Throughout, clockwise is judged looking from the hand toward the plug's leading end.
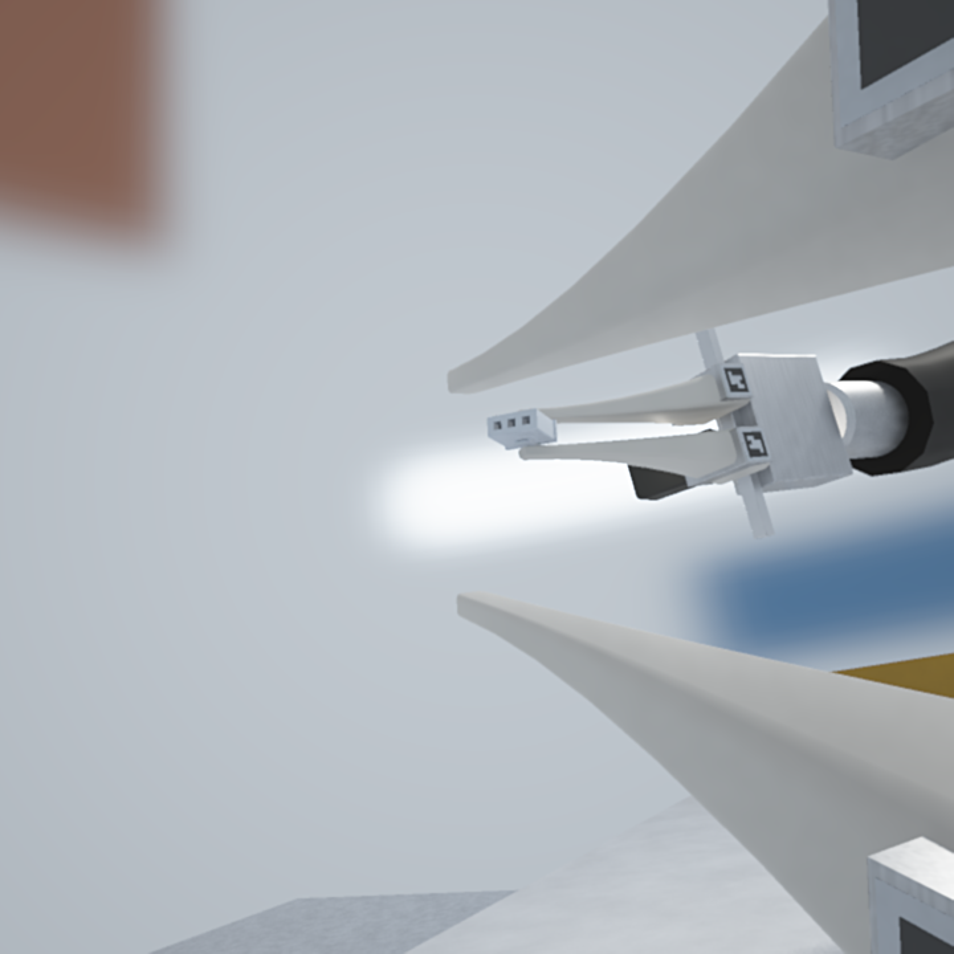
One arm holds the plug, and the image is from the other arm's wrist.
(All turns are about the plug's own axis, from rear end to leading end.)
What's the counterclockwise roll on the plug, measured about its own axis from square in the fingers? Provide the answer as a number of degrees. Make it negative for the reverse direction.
8
